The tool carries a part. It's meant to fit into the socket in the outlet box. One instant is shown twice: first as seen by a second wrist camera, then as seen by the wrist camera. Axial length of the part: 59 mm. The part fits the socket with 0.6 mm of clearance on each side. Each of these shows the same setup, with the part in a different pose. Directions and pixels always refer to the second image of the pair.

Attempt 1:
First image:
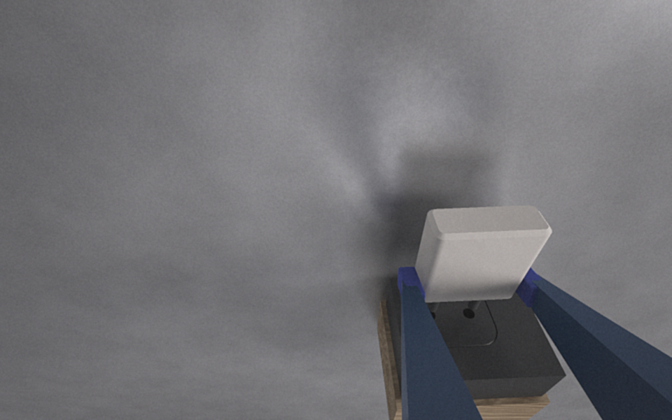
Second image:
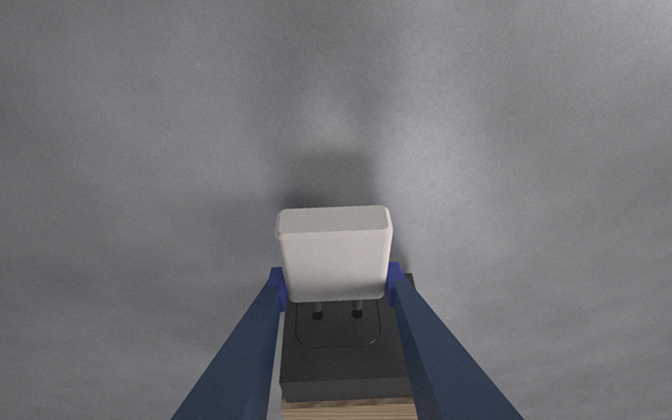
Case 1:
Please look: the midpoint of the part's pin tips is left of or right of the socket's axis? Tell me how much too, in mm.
0.0 mm

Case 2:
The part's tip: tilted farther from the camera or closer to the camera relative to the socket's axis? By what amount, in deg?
0°

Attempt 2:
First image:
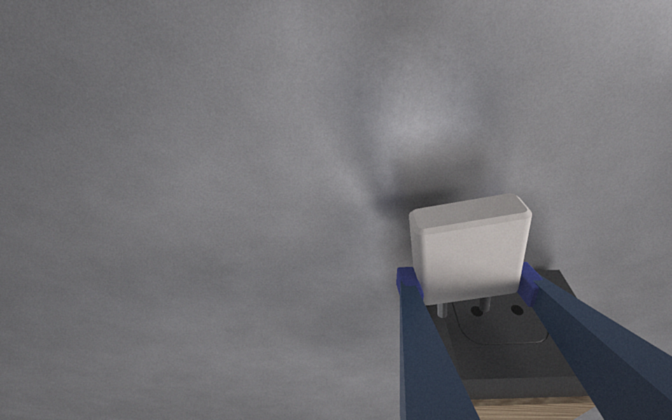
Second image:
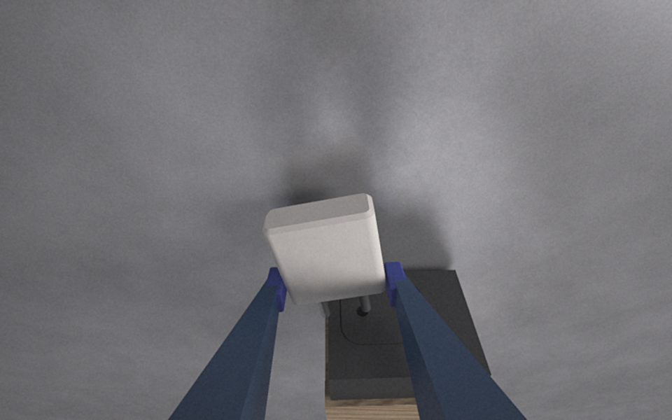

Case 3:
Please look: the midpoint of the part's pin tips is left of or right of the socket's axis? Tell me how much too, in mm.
16.8 mm left

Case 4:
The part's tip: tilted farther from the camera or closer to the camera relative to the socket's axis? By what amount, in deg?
6° closer

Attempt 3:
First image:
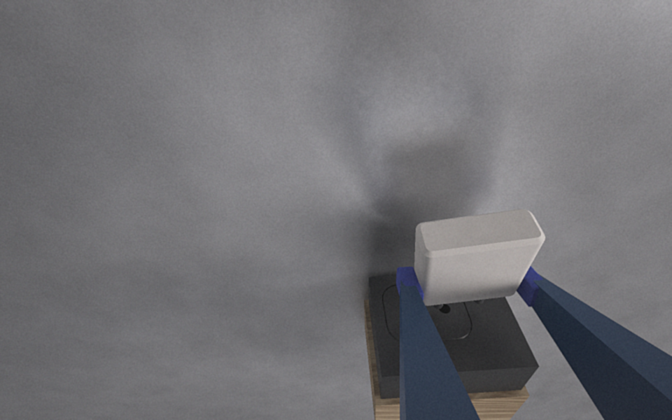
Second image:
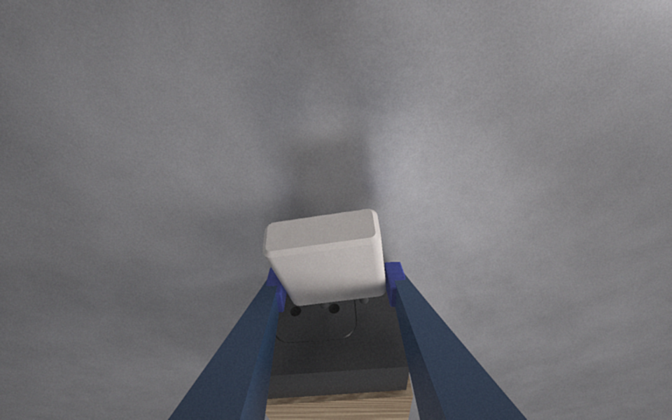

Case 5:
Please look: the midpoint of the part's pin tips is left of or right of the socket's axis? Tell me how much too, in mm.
14.6 mm right

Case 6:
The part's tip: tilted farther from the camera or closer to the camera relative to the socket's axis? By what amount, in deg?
8° farther

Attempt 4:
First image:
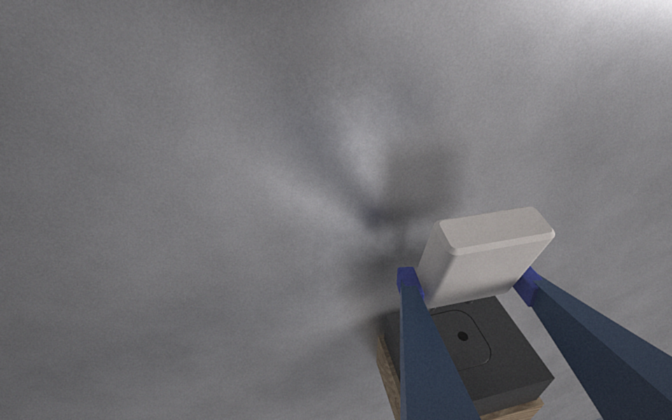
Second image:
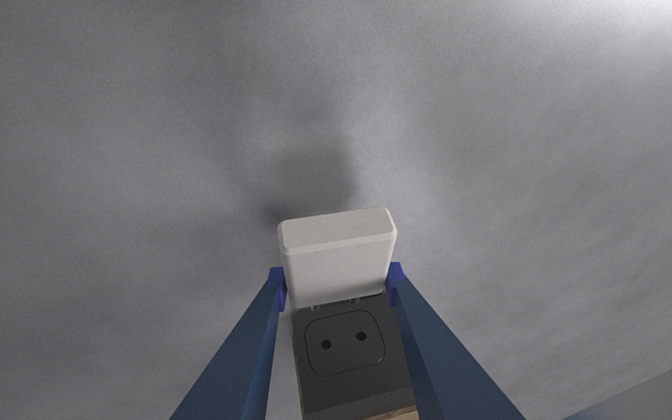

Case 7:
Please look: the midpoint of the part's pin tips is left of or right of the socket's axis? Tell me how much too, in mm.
3.3 mm left

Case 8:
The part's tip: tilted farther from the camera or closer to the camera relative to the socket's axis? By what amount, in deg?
9° farther

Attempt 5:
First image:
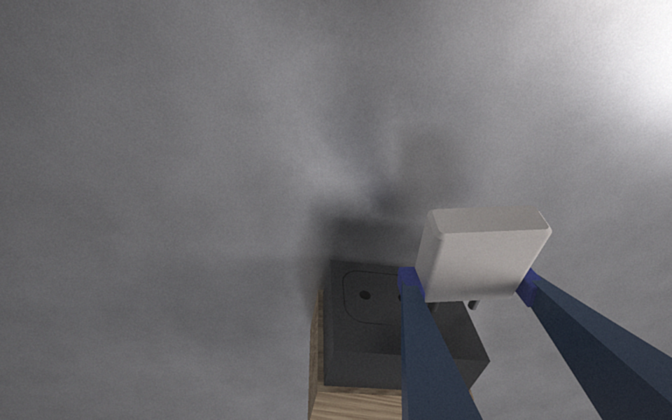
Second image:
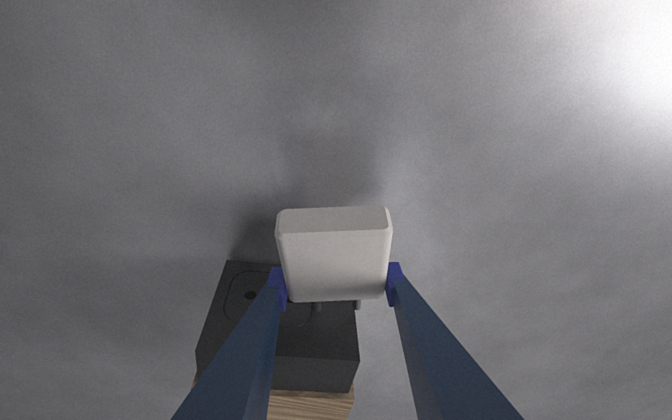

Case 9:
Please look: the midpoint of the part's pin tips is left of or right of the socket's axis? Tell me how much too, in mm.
31.8 mm right

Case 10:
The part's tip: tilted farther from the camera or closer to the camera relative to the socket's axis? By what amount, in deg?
11° farther

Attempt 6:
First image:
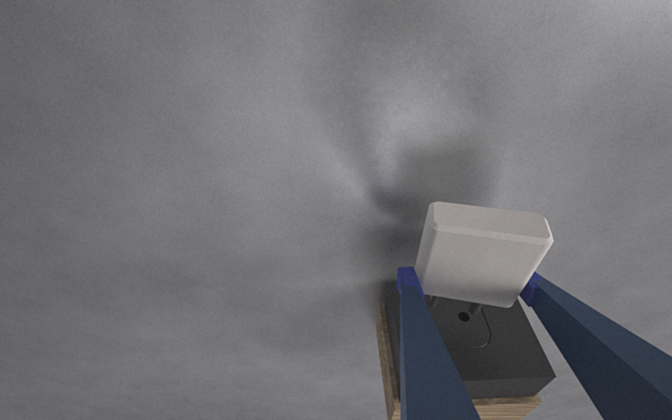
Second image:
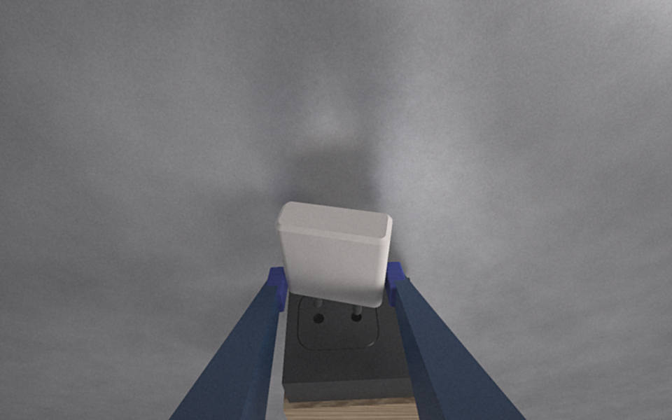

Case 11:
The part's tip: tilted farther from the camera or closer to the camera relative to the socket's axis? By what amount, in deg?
0°
